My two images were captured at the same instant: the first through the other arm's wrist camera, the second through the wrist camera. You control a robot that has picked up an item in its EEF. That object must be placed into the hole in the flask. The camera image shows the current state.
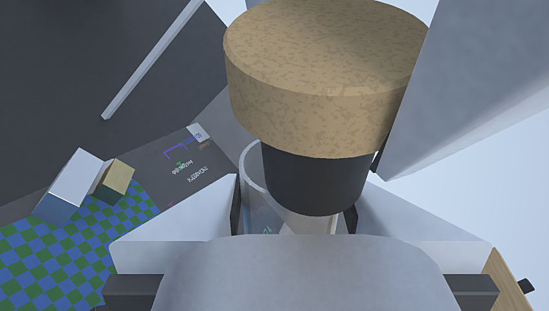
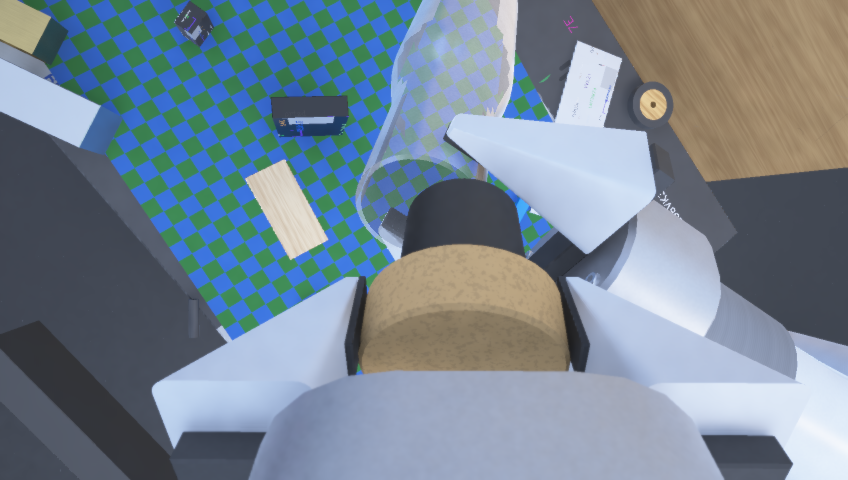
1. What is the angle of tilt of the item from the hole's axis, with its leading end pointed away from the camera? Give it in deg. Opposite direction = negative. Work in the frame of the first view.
7
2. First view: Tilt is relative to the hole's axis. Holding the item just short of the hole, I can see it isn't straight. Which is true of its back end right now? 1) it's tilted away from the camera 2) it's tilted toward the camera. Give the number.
2
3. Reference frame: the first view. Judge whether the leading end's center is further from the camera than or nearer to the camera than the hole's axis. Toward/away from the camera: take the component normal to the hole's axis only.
Nearer
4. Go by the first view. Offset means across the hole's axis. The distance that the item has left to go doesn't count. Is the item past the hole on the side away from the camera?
No
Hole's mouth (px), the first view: (292, 161)
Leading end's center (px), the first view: (313, 176)
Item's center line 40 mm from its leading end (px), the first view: (325, 58)
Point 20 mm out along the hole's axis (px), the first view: (294, 110)
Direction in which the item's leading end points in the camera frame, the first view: [0.01, 0.71, 0.71]
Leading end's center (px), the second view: (462, 221)
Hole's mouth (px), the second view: (418, 209)
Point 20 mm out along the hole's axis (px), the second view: (405, 257)
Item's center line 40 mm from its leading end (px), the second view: (462, 344)
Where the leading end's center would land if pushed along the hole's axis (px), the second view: (463, 214)
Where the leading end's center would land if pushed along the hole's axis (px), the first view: (313, 183)
